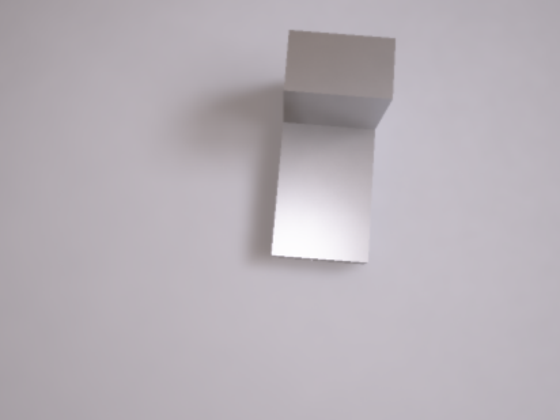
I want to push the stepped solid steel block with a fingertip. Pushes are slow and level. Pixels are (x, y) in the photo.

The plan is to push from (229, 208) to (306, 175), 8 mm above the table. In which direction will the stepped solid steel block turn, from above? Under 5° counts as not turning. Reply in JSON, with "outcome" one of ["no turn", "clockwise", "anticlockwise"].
{"outcome": "anticlockwise"}
